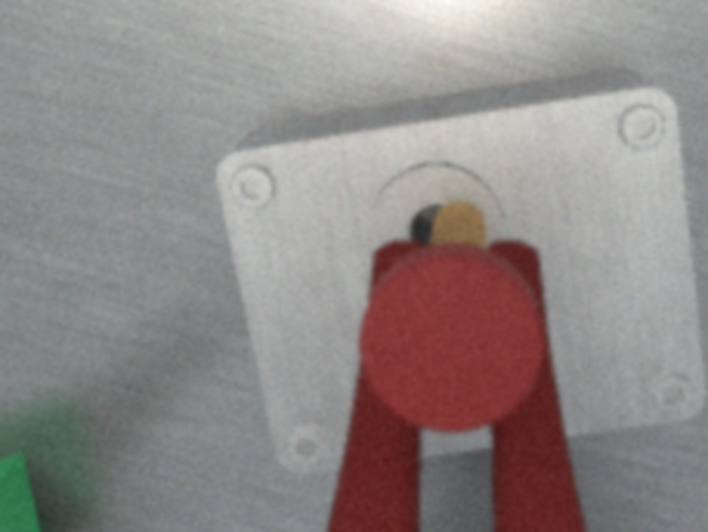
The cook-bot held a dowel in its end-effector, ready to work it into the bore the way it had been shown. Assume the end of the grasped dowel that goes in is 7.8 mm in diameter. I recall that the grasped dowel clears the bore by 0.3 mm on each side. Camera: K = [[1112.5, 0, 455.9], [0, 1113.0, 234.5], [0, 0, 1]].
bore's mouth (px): (436, 231)
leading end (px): (460, 227)
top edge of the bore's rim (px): (436, 204)
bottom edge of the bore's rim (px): (436, 257)
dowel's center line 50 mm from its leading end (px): (452, 325)
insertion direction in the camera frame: [0.00, -0.26, 0.97]
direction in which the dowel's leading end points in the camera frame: [0.02, -0.22, 0.98]
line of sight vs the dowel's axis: 12°

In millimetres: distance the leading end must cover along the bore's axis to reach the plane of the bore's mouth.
Hard to tell when looking along the axis: roughly 0 to 13 mm. A look from the side would settle it.
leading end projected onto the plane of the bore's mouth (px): (460, 223)
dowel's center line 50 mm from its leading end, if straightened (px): (461, 346)
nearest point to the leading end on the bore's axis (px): (436, 234)

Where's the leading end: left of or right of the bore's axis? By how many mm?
right, 3.6 mm

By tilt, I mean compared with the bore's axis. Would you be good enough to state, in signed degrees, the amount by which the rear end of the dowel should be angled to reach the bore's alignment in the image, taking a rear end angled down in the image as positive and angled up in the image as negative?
+3°

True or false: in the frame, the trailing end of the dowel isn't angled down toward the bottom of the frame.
True

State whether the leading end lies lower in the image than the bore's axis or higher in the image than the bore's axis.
higher

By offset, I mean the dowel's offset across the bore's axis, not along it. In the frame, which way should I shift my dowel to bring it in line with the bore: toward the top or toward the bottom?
bottom
